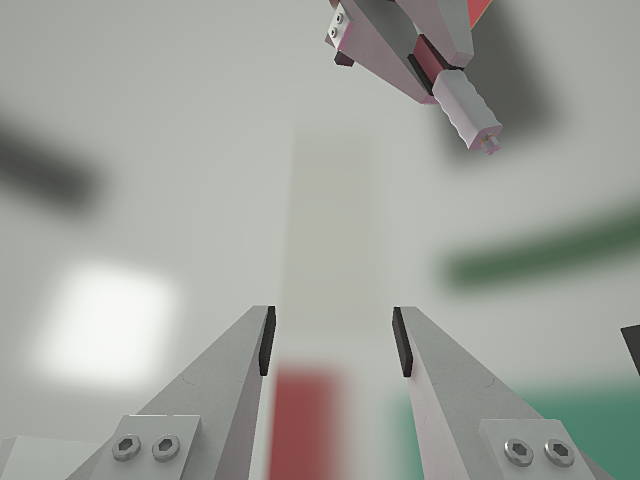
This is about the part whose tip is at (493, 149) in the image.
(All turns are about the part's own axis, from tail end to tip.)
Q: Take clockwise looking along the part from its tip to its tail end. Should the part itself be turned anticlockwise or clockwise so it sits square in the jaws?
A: clockwise
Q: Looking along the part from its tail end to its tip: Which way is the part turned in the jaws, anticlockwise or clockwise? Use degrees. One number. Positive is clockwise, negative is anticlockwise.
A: 16
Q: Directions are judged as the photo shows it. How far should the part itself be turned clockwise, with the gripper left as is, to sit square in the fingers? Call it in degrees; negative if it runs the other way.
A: 16
